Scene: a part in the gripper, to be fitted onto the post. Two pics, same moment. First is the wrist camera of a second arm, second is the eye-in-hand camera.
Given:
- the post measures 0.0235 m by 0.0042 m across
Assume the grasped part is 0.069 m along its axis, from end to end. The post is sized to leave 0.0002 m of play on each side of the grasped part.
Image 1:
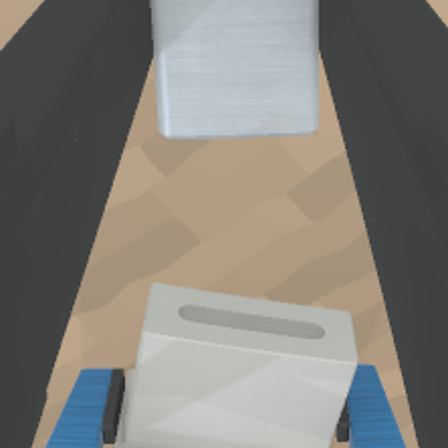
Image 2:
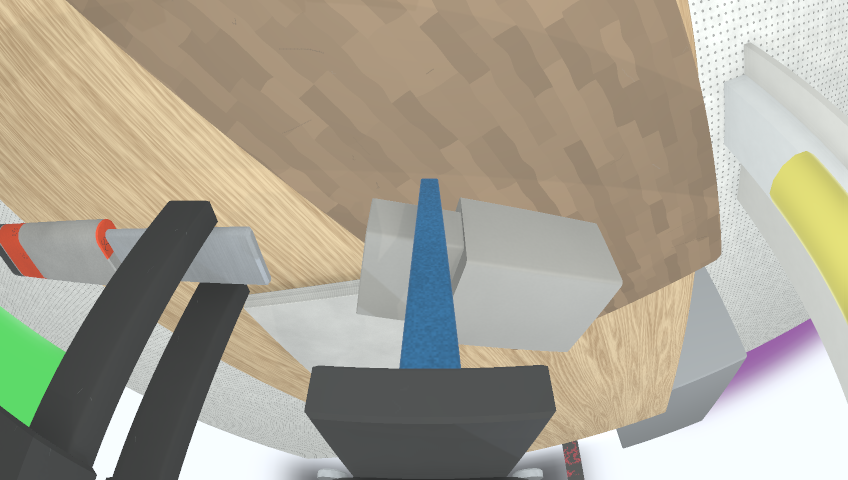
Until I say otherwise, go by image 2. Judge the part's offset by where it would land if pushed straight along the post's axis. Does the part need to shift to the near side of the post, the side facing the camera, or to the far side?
far

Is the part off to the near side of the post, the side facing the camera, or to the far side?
near

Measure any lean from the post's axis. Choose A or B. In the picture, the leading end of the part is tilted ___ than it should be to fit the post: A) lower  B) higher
B

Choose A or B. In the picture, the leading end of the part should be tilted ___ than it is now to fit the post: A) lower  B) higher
A

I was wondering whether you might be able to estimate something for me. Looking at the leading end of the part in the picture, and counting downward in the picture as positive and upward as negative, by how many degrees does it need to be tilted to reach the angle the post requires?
+8.6°

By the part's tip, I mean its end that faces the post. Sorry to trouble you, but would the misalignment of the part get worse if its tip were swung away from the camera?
No

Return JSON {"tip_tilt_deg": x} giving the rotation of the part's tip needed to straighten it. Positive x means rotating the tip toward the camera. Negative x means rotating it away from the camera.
{"tip_tilt_deg": -8.6}

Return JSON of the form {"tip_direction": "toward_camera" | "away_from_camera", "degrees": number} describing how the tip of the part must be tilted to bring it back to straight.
{"tip_direction": "away_from_camera", "degrees": 8.6}
